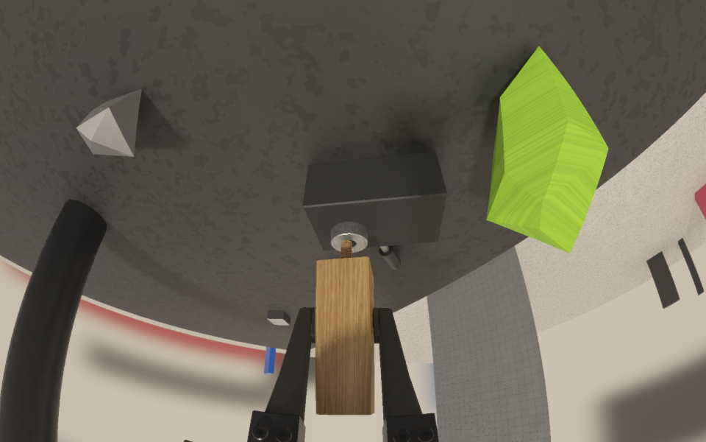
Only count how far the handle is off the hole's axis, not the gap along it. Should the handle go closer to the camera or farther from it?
Farther
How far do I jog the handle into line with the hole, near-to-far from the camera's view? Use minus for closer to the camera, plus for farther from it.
+1.7 mm
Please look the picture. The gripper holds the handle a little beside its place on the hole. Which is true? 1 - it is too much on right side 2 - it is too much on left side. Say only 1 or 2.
2
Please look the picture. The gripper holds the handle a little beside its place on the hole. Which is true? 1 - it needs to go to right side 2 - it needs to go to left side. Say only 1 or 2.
1
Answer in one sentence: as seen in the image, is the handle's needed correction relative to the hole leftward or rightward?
Its needed correction is rightward.
